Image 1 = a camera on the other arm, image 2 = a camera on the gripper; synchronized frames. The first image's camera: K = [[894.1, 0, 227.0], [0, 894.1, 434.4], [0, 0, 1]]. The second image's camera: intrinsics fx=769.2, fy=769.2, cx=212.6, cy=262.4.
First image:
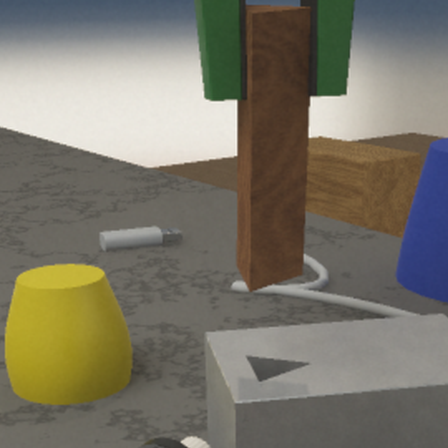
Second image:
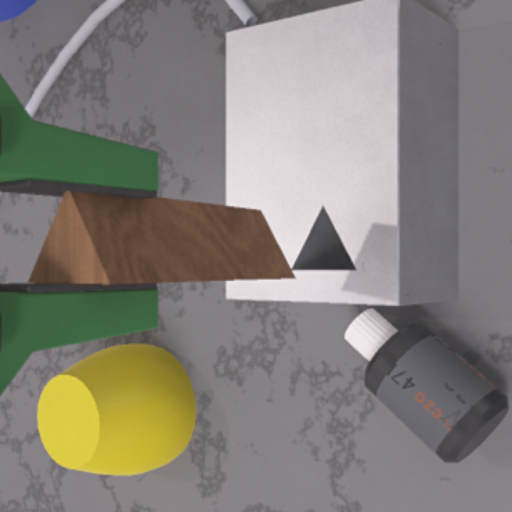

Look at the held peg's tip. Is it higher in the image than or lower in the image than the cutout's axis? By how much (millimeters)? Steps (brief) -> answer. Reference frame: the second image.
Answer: Tip at x=260, y=255, cutout at x=323, y=248
Gap along the axis ≈ 24.7 mm
Pushed straight in, it lands at x=314, y=256
Its miss has a component of 8.0 px toward the bottom of the picture
Scale that way ≈ 3.83 px/mm
Offset = 8.0 / 3.83 = 2.1 mm
So: lower, 2.1 mm

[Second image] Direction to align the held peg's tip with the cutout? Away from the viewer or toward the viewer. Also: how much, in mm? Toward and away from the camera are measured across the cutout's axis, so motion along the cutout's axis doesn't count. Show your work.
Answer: The second image: tip at x=260, y=255, cutout at x=323, y=248
The first image: tip at x=263, y=277, cutout at x=272, y=366
Let g be the gap along the axis, d the offset away from the second image's camera, and s the offset downward in the second image
s ≈ 2.1 mm
In the second image it looks 14.5 mm out along the axis: 0.5 g + 0.86 d - 0.01 s = 14.5
In the first image it looks 23.6 mm out along the axis: 0.93 g + 0.37 d - 0.07 s = 23.6
Solving: g = 24.5 mm, d = 2.7 mm
So: toward, 2.7 mm

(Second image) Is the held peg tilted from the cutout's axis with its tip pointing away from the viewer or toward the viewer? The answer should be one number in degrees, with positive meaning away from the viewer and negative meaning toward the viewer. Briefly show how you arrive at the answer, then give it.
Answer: Tip at x=260, y=255
50 mm back along its center line: x=125, y=252
If it were straight, that would be at x=107, y=253
The difference has a component of 16.9 px toward the viewer
At about 3.83 px/mm, that's 16.9 / 3.83 = 4.4 mm
Its tail end leans asin(4.4 / 50) = 5° that way, so its tip points away from the viewer
So: 5
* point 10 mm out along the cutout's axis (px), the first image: x=272, y=332
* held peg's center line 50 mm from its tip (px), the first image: x=266, y=77
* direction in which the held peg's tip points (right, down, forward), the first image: [0.00, 0.85, 0.52]
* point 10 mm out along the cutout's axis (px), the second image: x=302, y=247
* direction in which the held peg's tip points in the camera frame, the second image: [0.55, 0.00, 0.84]
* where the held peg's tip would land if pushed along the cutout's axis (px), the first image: x=263, y=363

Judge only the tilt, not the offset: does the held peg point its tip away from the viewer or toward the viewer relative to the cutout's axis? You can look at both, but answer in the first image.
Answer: away

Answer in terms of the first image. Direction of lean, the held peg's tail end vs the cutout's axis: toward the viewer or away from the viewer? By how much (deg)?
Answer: toward, 5°
